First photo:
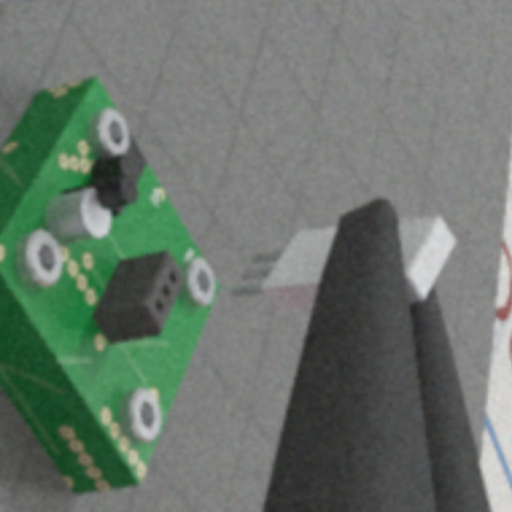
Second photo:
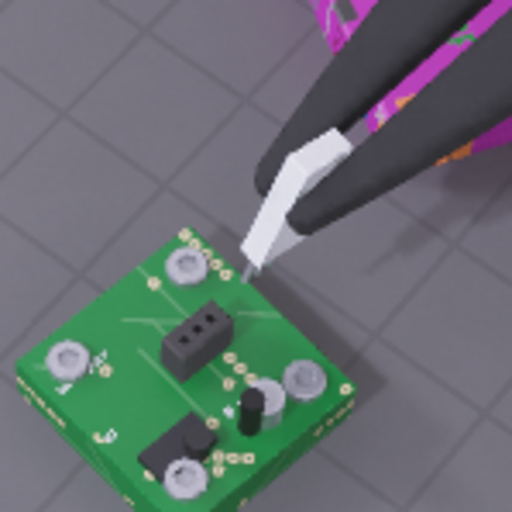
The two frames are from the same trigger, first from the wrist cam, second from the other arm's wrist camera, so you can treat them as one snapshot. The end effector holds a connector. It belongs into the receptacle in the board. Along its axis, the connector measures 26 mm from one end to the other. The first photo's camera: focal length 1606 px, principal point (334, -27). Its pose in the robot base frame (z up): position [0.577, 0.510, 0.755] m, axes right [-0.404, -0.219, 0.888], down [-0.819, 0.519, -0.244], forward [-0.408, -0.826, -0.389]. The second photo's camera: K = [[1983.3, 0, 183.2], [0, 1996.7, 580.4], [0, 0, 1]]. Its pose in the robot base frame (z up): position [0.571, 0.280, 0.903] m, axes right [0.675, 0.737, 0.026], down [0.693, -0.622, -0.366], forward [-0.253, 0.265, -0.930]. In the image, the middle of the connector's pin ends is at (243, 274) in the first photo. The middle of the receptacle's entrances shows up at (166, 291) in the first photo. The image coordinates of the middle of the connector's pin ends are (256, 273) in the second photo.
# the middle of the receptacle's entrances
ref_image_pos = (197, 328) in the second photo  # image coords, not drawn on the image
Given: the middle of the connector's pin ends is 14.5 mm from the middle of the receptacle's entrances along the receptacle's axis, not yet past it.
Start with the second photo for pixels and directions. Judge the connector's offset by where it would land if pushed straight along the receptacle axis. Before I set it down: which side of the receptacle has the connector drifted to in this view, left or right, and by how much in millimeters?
Right, 7.4 millimeters

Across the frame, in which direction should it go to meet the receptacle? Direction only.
left

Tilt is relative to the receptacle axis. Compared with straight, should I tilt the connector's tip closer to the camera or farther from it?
Farther from the camera.

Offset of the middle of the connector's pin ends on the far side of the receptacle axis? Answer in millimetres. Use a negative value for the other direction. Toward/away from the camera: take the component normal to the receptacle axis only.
1.2

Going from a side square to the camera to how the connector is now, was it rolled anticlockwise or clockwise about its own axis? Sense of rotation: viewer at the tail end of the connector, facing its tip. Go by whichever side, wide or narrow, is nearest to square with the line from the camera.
clockwise

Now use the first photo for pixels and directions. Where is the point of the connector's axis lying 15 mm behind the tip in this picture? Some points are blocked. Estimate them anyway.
(347, 265)

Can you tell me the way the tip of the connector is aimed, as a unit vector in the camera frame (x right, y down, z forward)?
[-0.76, 0.18, 0.62]

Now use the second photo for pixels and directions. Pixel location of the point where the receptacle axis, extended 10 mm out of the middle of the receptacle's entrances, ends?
(200, 293)

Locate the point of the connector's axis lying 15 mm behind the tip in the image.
(292, 205)

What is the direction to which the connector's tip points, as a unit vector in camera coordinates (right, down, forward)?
[-0.28, 0.44, 0.85]

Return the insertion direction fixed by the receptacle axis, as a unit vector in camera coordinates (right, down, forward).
[-0.03, 0.37, 0.93]

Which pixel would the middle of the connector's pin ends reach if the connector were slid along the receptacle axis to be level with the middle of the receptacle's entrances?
(250, 325)

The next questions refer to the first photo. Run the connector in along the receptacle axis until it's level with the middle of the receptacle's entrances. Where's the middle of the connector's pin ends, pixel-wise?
(132, 296)
